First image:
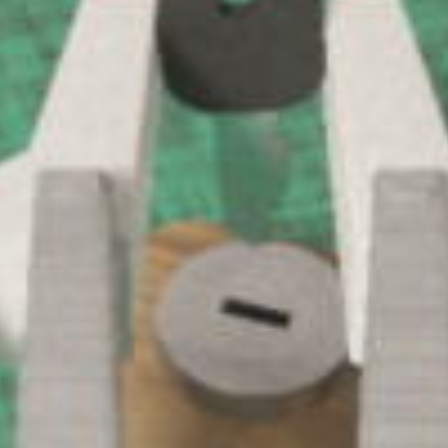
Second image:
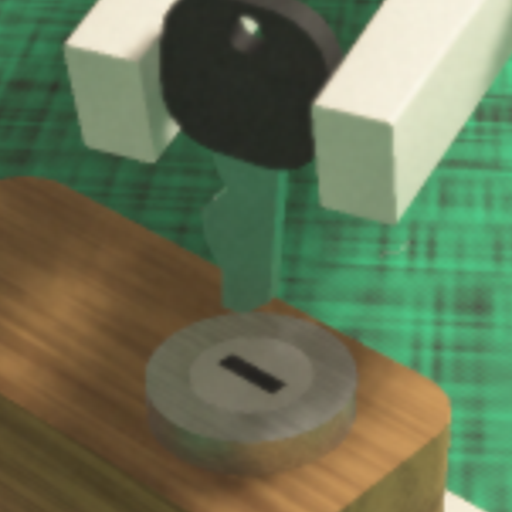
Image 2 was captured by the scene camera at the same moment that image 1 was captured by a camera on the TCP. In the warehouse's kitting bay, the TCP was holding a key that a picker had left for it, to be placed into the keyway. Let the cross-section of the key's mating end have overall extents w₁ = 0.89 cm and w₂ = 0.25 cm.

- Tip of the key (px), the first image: (262, 238)
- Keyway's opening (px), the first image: (256, 313)
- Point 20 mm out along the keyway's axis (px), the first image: (257, 199)
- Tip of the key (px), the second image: (237, 304)
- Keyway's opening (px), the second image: (251, 374)
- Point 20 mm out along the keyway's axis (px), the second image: (248, 236)
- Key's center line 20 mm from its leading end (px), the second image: (245, 162)
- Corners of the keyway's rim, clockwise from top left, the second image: (216, 363), (232, 353), (287, 384), (272, 395)
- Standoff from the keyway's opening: 11 mm
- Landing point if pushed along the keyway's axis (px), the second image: (239, 381)
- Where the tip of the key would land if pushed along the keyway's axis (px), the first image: (261, 301)
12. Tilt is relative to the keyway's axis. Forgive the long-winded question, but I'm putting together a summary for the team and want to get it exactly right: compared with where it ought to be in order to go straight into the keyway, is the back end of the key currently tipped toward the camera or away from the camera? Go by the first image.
Away
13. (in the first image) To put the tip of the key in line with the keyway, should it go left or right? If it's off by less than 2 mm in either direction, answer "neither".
neither
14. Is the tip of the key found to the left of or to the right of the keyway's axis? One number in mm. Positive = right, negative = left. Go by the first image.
1
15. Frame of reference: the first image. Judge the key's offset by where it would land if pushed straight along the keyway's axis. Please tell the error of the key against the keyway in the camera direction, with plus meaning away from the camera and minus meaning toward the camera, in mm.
+2 mm
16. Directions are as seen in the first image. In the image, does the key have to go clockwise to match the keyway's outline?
Yes.
